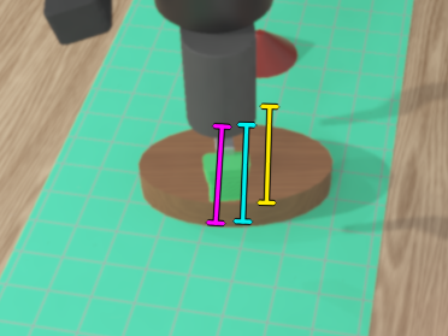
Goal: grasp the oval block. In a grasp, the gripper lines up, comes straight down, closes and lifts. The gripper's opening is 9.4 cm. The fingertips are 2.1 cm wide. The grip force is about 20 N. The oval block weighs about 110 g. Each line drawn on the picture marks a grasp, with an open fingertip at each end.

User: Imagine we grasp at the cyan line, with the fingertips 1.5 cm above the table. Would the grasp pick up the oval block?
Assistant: Yes
